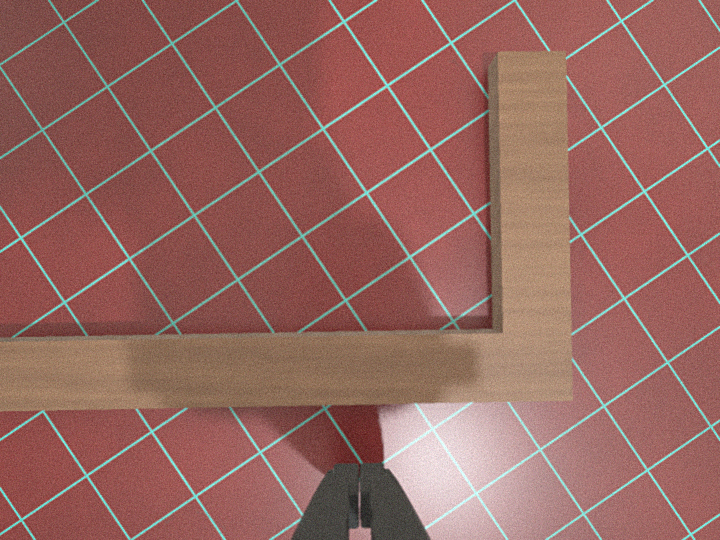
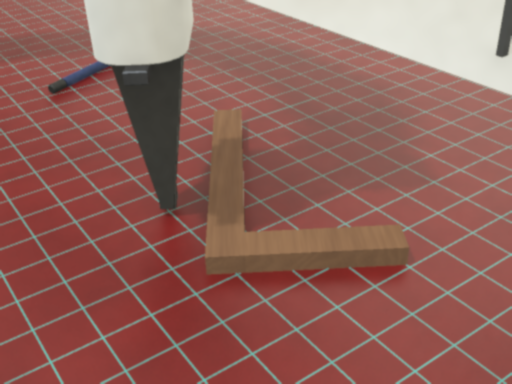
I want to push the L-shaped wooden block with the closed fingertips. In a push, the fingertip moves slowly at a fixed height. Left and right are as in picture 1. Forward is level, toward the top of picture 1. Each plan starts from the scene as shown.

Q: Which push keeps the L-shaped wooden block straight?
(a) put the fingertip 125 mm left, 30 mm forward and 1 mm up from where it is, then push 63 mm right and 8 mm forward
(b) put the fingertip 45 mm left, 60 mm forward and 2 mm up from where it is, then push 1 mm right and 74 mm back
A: (a)

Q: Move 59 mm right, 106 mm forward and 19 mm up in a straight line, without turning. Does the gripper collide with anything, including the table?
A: Yes
